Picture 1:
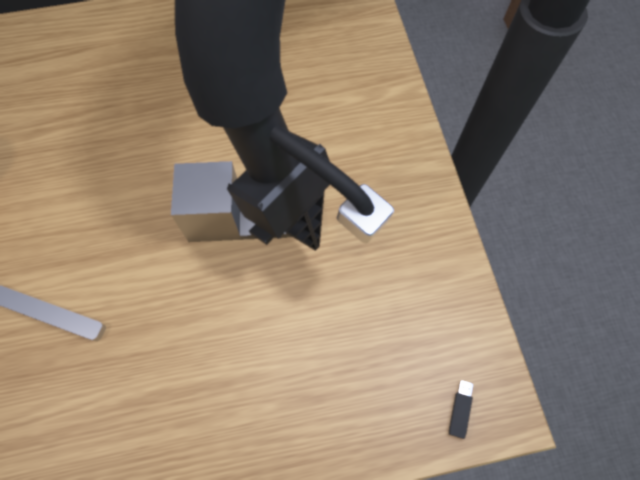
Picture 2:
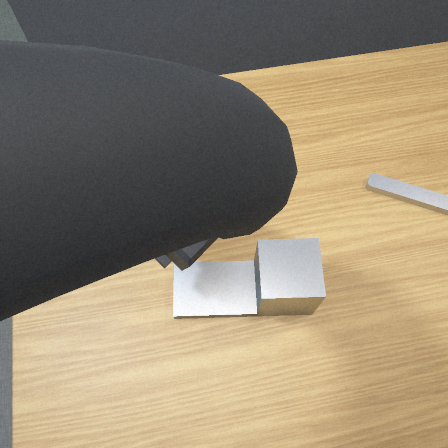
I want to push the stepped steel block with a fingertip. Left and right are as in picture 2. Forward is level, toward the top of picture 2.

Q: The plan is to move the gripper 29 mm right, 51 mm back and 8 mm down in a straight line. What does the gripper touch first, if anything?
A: Nothing
